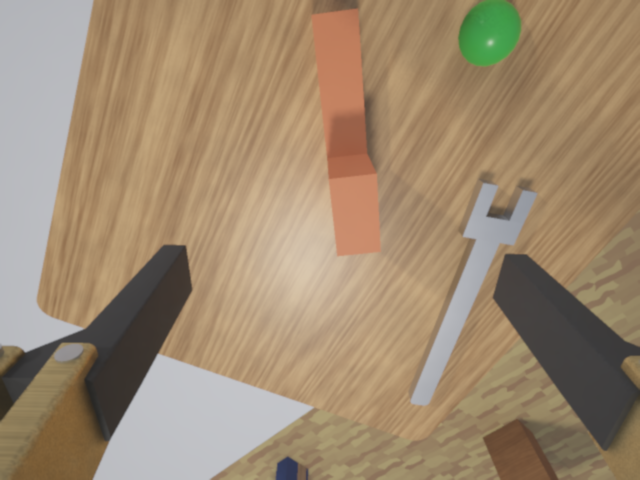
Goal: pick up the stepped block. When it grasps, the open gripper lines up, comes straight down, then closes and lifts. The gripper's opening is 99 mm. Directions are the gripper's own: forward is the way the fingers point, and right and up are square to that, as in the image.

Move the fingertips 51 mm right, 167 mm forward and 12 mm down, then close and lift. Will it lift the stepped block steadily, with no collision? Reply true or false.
false

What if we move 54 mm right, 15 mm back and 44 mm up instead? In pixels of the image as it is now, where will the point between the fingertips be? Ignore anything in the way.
(588, 153)

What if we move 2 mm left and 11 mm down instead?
(336, 300)
